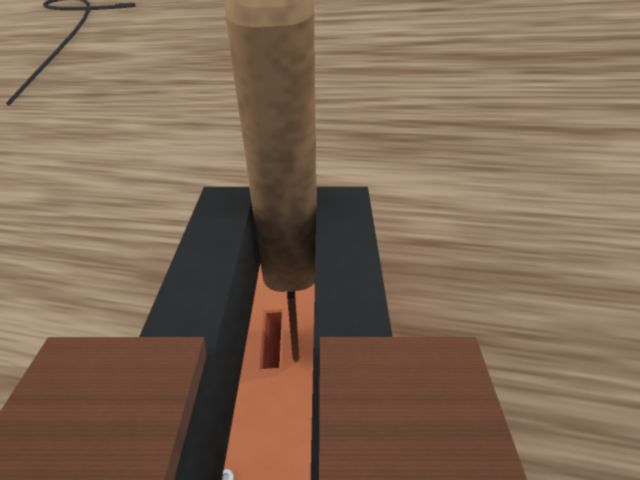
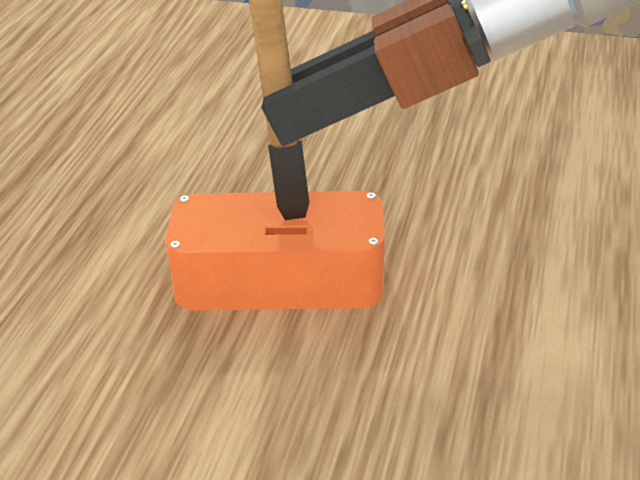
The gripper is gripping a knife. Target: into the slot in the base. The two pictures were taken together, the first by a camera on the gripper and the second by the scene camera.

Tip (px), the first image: [295, 347]
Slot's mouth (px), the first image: [271, 338]
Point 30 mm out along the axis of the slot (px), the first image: [241, 293]
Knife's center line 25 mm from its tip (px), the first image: [292, 303]
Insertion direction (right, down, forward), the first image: [0.21, 0.56, 0.80]
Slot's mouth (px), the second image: [286, 230]
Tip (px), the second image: [295, 218]
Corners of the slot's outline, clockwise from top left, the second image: [266, 226], [306, 226], [306, 233], [265, 233]
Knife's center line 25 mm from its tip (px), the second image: [288, 171]
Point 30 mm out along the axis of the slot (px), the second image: [282, 178]
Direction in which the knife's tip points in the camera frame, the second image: [0.11, 0.89, 0.44]
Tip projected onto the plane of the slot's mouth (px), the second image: [295, 219]
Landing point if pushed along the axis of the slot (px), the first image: [296, 348]
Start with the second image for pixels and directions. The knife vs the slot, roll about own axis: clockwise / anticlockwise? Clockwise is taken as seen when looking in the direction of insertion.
Anticlockwise
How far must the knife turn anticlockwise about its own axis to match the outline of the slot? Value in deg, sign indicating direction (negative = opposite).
-5.1
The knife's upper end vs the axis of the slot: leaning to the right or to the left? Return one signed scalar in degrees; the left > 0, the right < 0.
+4.0
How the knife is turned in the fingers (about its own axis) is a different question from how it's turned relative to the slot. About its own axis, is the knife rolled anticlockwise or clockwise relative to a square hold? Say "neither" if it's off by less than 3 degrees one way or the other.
Anticlockwise
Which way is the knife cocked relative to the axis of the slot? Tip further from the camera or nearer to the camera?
Nearer
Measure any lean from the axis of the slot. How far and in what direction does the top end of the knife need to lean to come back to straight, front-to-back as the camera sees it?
12.2° toward the camera
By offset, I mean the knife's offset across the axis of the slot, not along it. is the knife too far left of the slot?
no
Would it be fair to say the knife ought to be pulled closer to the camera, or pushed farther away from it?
pulled
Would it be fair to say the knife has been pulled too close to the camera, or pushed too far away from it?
pushed
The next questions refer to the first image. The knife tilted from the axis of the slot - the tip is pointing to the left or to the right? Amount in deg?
11.9 degrees left
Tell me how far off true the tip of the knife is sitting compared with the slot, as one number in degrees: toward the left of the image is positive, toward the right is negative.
11.9°
